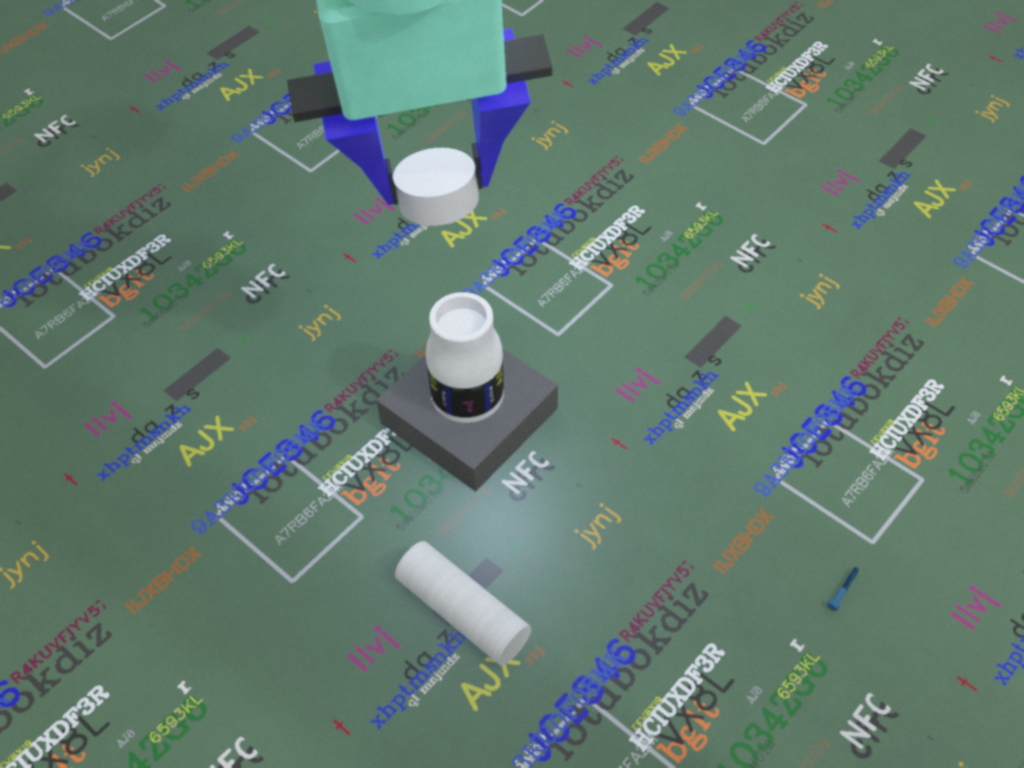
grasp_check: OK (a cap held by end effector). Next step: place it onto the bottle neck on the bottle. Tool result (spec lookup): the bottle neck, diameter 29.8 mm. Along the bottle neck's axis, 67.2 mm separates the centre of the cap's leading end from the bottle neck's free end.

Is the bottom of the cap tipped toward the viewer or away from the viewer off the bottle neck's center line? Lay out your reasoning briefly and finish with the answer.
If it were straight, the cap would be seen about 45° from end-on
It's seen about 54° from end-on
Its tail end leans 54 - 45 = 9° away from the viewer, so its bottom points toward the viewer
Answer: Toward
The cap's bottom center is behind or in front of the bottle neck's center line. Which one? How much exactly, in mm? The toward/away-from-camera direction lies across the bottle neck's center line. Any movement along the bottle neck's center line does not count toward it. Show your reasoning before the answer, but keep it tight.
Bottom at (439, 201), bottle neck at (461, 316)
Gap along the axis ≈ 67.2 mm
Pushed straight on, it lands at (448, 301)
Its miss has a component of 15.3 px away from the viewer
Scale that way ≈ 1.62 px/mm
Offset = 15.3 / 1.62 = 9.4 mm
Answer: Behind, 9.4 mm
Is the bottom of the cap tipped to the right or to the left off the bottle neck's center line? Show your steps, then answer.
Bottom at (439, 201)
10 mm back along its center line: (435, 182)
If it were straight, that would be at (437, 184)
The difference has a component of 1.5 px to the left
At about 2.36 px/mm, that's 1.5 / 2.36 = 0.6 mm
Its tail end leans asin(0.6 / 10) = 3° that way, so its bottom points to the right
Answer: Right
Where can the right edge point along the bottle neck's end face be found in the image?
(491, 313)
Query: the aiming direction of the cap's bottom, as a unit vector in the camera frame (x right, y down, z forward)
[0.10, 0.70, 0.71]
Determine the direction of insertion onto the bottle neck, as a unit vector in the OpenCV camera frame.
[0.02, 0.59, 0.81]
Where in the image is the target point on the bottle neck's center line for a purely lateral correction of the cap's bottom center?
(452, 215)
